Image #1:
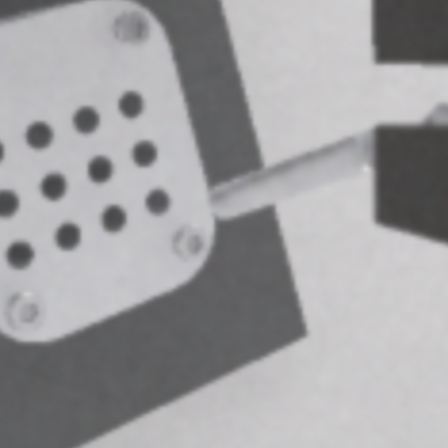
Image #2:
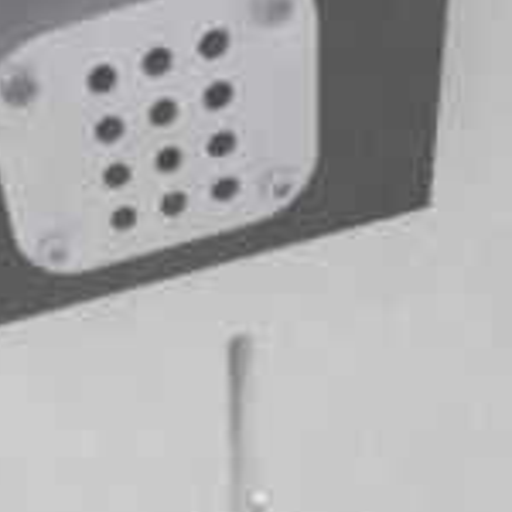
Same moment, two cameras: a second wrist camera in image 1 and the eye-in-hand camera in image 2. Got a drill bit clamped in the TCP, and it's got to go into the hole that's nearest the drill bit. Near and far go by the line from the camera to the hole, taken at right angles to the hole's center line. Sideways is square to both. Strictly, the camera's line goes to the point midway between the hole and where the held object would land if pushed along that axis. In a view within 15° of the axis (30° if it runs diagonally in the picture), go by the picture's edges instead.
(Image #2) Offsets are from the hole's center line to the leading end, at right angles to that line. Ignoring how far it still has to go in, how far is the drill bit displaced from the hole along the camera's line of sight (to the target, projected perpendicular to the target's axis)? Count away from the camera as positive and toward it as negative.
-1 mm
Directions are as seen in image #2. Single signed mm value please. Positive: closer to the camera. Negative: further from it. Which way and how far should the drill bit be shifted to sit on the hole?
-1
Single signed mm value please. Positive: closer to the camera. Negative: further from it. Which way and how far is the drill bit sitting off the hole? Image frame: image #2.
1
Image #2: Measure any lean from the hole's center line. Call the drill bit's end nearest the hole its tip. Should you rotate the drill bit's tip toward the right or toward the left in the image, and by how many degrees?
Toward the left, 12°
